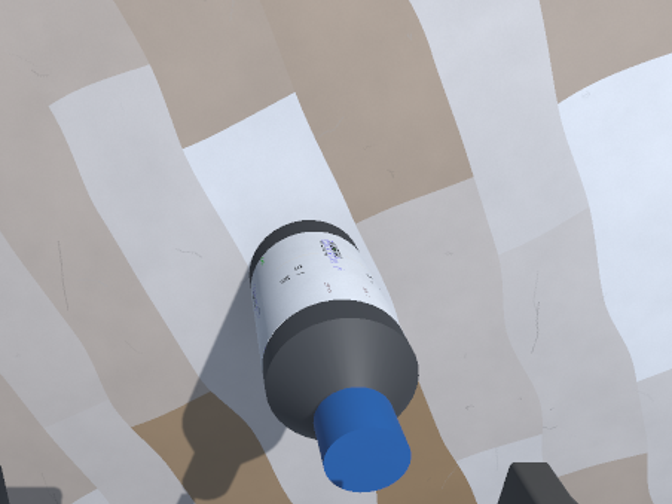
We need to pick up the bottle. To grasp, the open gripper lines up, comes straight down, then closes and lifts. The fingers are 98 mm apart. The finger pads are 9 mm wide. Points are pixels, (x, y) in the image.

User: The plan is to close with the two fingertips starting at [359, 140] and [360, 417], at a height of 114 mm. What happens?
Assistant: A finger hits the bottle on the way in.
